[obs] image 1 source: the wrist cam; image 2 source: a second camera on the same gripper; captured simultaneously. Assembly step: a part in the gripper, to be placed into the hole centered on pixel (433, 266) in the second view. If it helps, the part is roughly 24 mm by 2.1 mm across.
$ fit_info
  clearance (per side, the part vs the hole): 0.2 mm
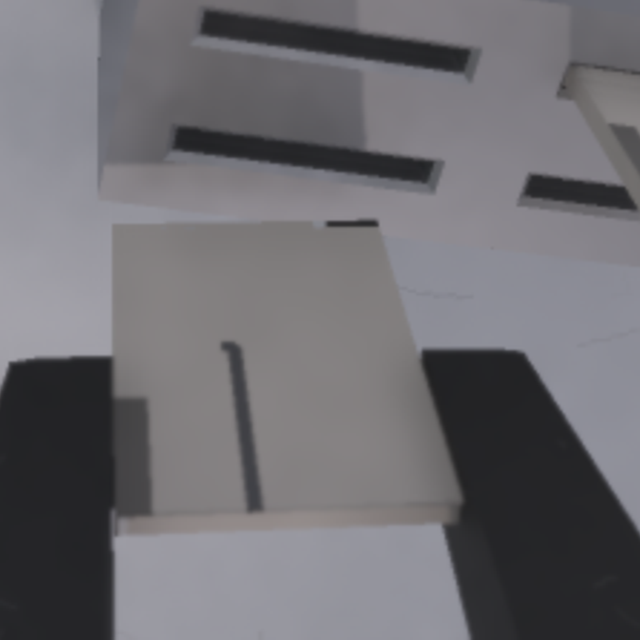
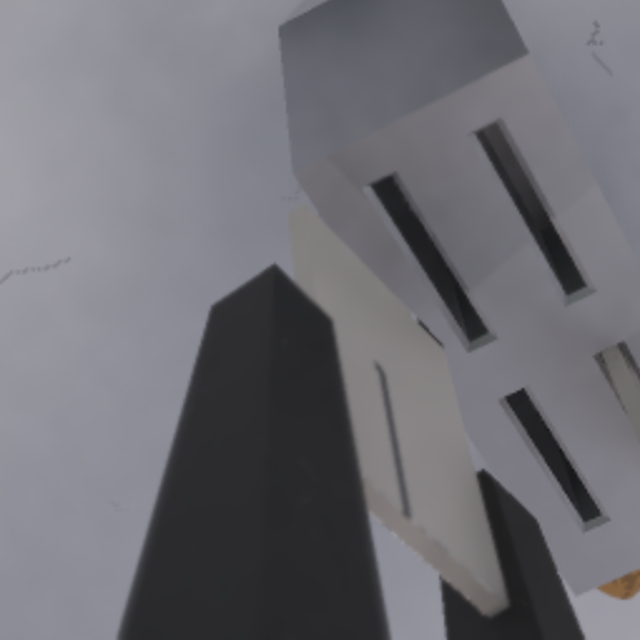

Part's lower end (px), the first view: [244, 230]
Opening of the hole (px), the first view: [306, 160]
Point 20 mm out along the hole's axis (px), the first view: [341, 308]
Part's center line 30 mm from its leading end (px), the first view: [286, 497]
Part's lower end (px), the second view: [367, 280]
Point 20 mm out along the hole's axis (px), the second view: [469, 402]
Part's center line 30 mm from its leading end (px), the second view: [411, 518]
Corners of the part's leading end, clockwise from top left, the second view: [287, 212], [304, 201], [442, 342], [426, 352]
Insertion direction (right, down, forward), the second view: [-0.10, -0.43, 0.90]
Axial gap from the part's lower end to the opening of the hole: 4 mm
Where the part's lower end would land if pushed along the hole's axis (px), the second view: [364, 258]
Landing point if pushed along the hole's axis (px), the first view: [241, 206]

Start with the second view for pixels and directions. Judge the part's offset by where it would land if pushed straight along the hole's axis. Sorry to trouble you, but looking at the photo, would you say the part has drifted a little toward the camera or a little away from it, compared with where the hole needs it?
toward

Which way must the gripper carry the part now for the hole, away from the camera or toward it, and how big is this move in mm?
Away from the camera, 3 mm.

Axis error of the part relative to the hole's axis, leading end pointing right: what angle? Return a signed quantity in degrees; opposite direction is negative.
0

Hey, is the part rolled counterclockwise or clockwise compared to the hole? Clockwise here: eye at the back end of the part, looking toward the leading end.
Counterclockwise

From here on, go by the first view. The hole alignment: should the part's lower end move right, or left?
Right
